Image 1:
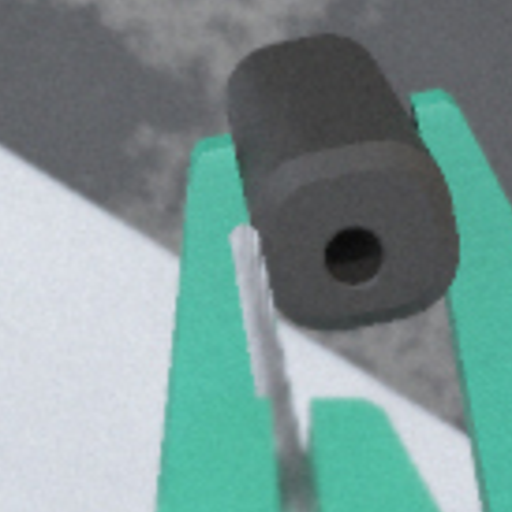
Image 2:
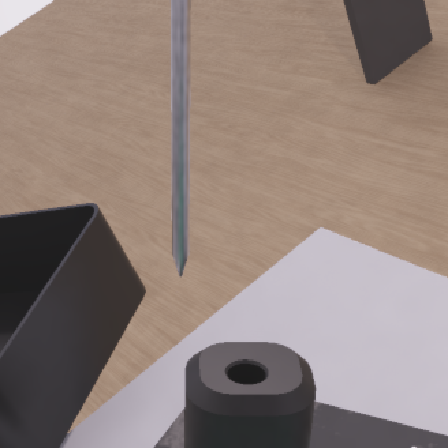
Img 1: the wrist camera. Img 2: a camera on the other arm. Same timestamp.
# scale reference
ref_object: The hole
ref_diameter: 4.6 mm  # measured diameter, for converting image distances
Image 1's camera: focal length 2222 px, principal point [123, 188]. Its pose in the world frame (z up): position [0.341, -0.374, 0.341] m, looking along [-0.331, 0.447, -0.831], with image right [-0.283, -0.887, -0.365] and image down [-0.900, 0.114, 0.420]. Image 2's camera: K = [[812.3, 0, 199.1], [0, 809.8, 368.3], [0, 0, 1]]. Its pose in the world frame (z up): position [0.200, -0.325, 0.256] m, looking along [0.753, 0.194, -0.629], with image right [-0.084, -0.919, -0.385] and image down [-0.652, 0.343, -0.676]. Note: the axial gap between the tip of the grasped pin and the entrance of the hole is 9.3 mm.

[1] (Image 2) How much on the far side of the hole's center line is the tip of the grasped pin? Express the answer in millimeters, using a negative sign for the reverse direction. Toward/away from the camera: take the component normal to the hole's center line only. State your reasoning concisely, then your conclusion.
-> Image 2: tip at [180, 276], hole at [246, 371]
Image 1: tip at [242, 227], hole at [354, 257]
Let g be the gap along the axis, d the offset away from image 2's camera, and s the offset to the right in image 2
s ≈ -8.3 mm
In image 2 it looks 11.1 mm out along the axis: 0.82 g + 0.57 d + 0.03 s = 11.1
In image 1 it looks -4.9 mm out along the axis: 0.28 g - 0.94 d + 0.18 s = -4.9
Solving: g = 9.4 mm, d = 6.4 mm
Final answer: 6.4

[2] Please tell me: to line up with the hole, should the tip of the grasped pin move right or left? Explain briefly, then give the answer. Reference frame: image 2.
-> Tip at [180, 276], hole at [246, 371]
Gap along the axis ≈ 9.3 mm
Pushed straight in, it lands at [180, 341]
Its miss has a component of 67.0 px left
Scale that way ≈ 8.05 px/mm
Offset = 67.0 / 8.05 = 8.3 mm
Final answer: right

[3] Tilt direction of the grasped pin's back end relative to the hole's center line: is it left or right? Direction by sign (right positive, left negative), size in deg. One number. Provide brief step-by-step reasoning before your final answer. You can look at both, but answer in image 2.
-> Tip at [180, 276]
20 mm back along its center line: [180, 111]
If it were straight, that would be at [180, 111]
The difference has a component of 0.0 px left
At about 9.33 px/mm, that's 0.0 / 9.33 = 0.0 mm
Its back end leans asin(0.0 / 20) = 0° that way
Final answer: 0
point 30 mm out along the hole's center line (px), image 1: [400, 380]
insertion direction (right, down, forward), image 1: [0.00, -0.24, 0.97]
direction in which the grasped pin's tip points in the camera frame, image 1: [0.00, -0.24, 0.97]
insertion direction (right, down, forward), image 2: [-0.01, 0.82, 0.57]
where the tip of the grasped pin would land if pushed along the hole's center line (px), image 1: [236, 197]
